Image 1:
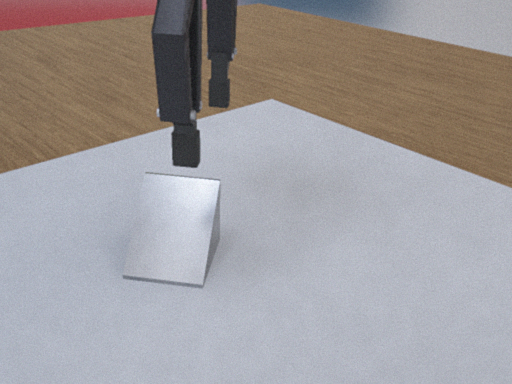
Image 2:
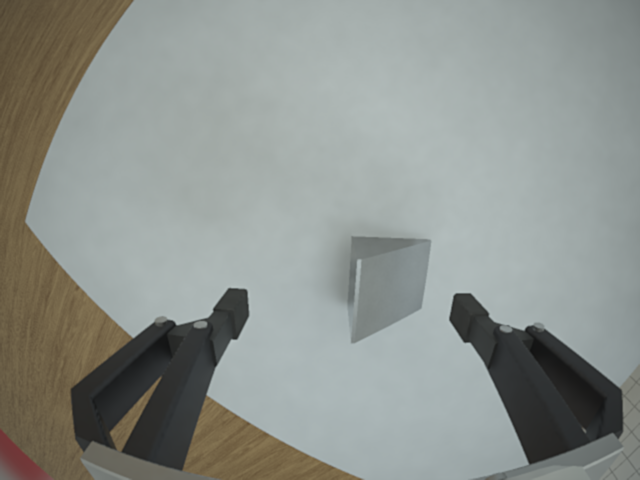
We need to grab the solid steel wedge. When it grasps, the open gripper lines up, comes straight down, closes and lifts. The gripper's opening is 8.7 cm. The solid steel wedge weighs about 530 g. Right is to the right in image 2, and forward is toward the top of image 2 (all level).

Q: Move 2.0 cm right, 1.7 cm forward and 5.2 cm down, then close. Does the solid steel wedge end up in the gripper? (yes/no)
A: no
